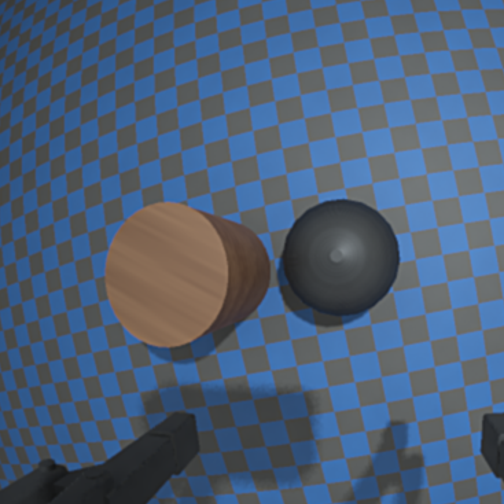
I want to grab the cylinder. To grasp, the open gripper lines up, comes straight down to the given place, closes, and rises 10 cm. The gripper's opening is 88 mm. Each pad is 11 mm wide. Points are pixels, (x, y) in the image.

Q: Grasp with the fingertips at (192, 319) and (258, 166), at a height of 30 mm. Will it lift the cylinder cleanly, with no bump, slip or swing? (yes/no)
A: no
